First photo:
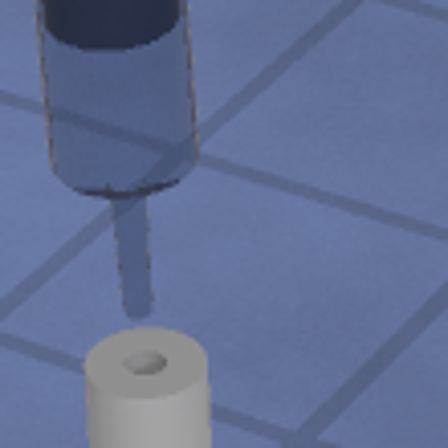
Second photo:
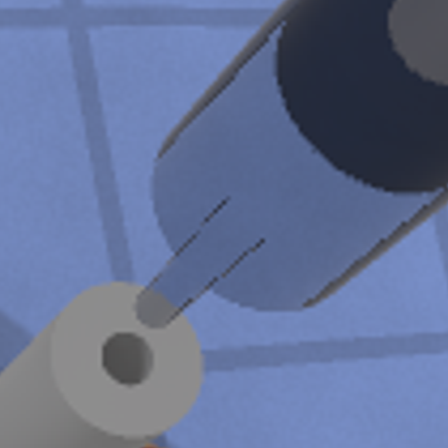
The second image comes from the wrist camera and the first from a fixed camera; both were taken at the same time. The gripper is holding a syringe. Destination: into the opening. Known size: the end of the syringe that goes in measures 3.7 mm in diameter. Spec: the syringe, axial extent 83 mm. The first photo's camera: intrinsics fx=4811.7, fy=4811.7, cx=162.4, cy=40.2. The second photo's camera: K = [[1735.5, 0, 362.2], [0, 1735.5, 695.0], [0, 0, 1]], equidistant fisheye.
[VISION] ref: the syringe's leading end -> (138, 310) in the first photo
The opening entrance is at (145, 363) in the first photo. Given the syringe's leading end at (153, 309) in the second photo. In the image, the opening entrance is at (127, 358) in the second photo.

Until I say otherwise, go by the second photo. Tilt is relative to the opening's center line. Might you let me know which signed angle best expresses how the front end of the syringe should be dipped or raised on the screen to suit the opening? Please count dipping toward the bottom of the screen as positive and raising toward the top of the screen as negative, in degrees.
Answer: -2°
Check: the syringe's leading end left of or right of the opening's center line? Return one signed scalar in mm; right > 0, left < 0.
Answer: -0.8
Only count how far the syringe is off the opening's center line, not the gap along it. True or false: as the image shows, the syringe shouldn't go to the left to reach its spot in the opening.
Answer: True
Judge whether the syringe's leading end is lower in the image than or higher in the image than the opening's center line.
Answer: higher
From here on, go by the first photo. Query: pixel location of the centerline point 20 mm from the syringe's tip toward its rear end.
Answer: (123, 144)
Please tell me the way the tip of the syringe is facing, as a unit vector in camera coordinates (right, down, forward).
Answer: [0.07, 0.84, 0.54]
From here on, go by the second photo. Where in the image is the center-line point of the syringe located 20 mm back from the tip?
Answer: (269, 195)
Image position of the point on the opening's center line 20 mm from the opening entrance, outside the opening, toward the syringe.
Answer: (233, 268)
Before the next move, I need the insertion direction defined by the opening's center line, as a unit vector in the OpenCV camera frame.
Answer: [-0.46, 0.13, 0.88]
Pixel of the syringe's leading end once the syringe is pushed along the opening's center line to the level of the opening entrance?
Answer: (118, 340)
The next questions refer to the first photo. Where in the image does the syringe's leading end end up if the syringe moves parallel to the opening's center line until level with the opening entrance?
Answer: (141, 371)
